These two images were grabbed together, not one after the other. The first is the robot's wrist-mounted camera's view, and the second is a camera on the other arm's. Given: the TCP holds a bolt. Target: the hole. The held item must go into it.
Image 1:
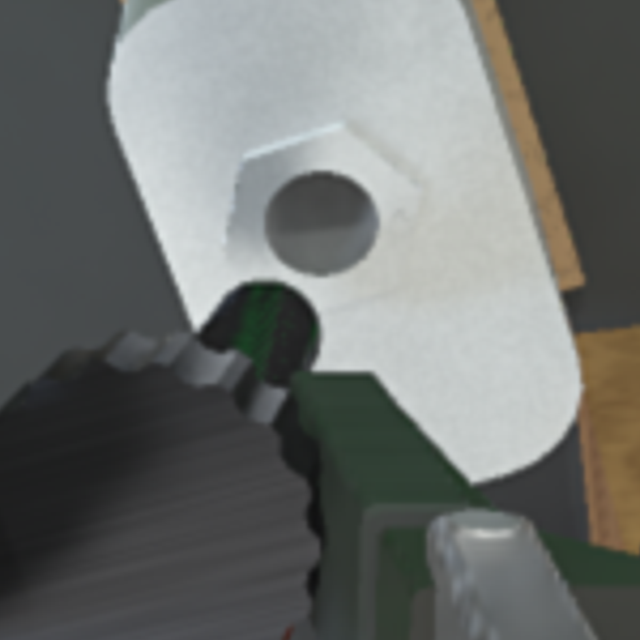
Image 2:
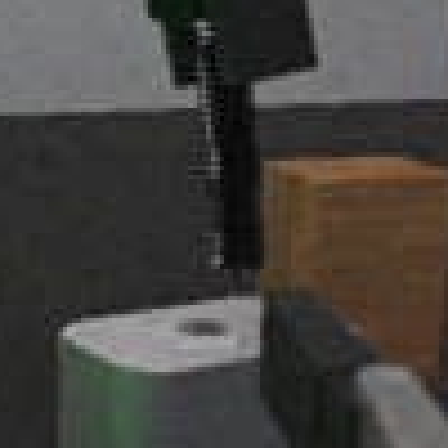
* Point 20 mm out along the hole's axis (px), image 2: [207, 241]
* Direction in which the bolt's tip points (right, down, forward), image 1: [0.27, -0.24, 0.93]
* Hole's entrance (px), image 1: [321, 224]
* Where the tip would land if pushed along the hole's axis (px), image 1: [269, 271]
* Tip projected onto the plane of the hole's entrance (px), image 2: [234, 334]

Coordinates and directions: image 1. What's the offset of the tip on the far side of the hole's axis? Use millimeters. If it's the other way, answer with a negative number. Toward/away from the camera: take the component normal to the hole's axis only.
6

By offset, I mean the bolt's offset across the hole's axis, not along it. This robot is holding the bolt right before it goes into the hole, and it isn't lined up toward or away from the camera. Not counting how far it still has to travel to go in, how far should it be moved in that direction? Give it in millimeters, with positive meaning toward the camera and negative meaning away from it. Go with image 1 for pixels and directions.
+6 mm

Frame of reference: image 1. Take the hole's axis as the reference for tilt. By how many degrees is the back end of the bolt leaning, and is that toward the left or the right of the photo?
8.2°, toward the left.

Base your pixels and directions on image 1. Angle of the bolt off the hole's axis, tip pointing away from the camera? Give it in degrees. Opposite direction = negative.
11.3

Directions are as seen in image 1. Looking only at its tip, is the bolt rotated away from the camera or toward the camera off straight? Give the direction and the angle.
Away from the camera, 11.3°
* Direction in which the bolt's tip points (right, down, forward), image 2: [0.13, 0.90, 0.42]
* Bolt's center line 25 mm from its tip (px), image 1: [227, 395]
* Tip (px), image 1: [267, 331]

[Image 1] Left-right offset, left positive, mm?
6 mm

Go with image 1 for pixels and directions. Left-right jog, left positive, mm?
-6 mm
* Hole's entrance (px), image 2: [202, 327]
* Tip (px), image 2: [239, 265]
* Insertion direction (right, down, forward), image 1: [0.12, -0.43, 0.90]

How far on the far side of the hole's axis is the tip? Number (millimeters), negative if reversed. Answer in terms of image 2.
-3
